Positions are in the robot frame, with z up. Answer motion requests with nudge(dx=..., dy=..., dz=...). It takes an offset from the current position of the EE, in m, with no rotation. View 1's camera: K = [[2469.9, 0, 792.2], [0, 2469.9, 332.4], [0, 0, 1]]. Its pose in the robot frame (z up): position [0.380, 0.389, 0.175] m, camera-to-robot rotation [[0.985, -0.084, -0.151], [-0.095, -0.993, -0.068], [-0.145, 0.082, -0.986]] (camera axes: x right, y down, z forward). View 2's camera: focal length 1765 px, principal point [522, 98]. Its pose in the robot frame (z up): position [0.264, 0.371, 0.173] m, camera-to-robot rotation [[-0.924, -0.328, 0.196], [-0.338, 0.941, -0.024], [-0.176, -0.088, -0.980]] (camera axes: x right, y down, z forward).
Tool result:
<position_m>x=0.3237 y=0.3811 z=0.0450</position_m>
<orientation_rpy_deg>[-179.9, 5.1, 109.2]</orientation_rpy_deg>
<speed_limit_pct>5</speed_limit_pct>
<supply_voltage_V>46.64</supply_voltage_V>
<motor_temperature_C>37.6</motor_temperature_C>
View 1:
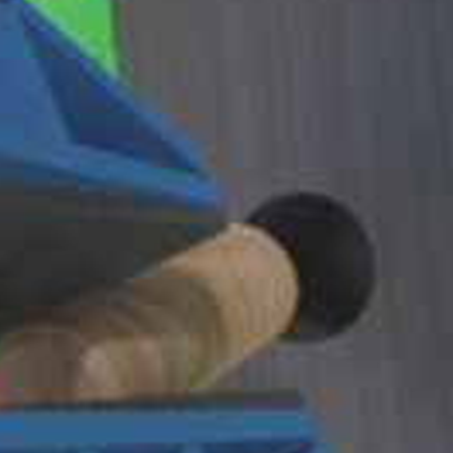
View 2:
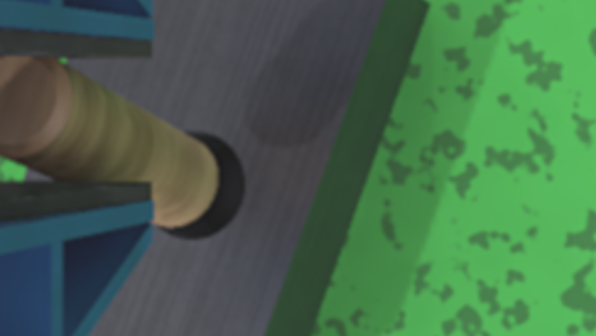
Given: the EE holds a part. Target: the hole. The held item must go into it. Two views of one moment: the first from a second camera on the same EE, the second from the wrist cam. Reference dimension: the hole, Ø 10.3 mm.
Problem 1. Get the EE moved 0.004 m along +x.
nudge(dx=0.0040, dy=0.0000, dz=0.0000)
